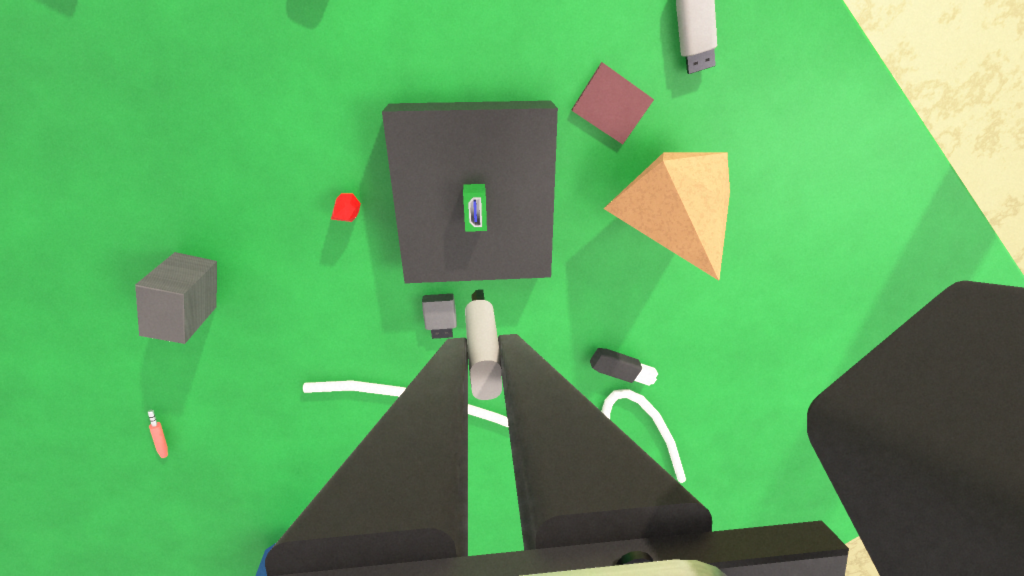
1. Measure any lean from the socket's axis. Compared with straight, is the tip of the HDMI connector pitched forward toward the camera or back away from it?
The tip is pitched forward toward the camera.

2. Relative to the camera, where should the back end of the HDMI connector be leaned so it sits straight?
Toward the camera

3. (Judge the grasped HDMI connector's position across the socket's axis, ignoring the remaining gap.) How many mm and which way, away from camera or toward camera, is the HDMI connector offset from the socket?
6.1 mm away from the camera.

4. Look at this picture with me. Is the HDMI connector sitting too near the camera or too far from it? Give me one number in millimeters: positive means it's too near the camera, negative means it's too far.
-6.1 mm

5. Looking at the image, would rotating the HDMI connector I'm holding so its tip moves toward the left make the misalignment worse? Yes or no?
Yes

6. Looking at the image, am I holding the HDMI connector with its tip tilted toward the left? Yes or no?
Yes
